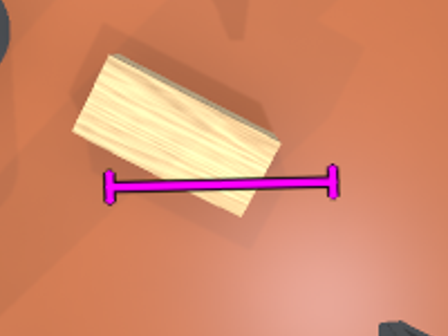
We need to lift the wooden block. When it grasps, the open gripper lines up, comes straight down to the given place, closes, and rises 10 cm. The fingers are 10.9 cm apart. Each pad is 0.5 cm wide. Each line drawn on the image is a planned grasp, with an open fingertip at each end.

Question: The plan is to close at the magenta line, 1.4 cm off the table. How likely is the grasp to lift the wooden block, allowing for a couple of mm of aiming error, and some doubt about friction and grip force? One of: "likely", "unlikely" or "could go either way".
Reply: unlikely
